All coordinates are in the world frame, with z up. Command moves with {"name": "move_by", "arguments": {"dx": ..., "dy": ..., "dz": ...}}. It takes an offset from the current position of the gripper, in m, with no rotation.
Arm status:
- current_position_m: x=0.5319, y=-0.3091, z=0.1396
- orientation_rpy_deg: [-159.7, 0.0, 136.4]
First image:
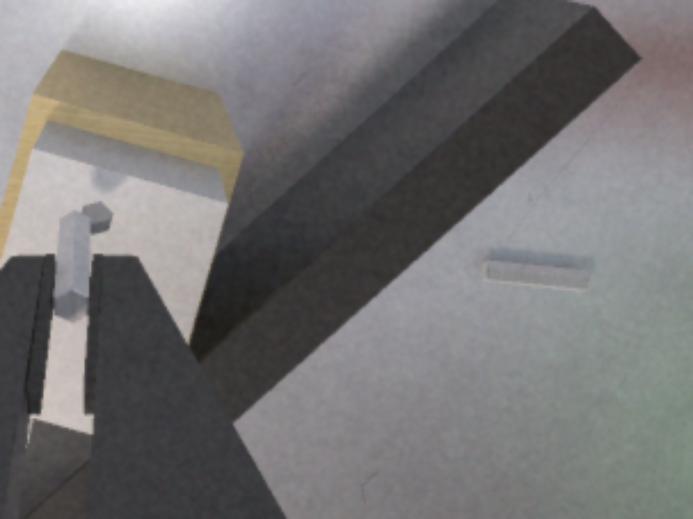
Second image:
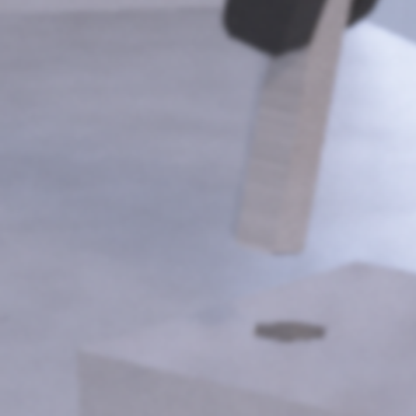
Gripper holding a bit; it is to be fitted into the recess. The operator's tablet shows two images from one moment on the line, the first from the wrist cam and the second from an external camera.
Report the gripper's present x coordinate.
0.5319 m
